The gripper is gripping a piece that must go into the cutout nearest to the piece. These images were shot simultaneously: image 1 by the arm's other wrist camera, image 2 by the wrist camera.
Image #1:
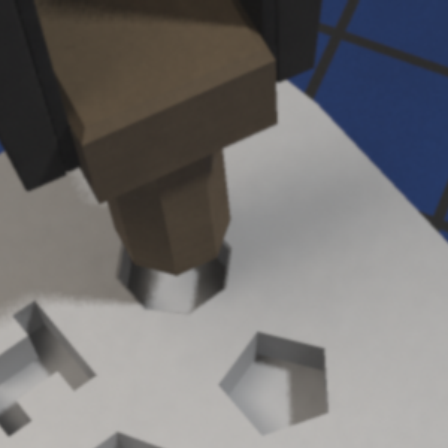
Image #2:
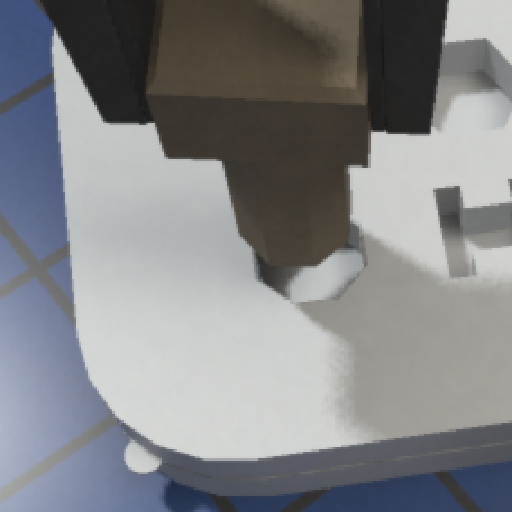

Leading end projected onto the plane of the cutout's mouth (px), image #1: [178, 258]
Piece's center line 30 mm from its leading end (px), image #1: [141, 67]
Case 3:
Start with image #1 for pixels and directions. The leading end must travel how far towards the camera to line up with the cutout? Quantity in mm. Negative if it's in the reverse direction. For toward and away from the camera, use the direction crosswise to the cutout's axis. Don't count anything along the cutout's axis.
0.5
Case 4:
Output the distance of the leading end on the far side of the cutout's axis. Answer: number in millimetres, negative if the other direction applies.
0.5
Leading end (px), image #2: [295, 218]
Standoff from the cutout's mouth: 8.3 mm
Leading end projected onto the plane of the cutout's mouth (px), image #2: [302, 252]
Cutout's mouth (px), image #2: [308, 251]
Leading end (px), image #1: [172, 224]
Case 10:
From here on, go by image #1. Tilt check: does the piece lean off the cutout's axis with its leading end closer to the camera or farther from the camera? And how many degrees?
Farther, 1°
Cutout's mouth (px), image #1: [173, 262]
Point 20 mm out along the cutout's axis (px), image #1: [158, 174]
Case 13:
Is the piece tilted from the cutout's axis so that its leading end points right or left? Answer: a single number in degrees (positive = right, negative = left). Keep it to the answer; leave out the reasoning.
1
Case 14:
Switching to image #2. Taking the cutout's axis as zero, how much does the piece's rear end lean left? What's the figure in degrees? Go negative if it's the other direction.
-1
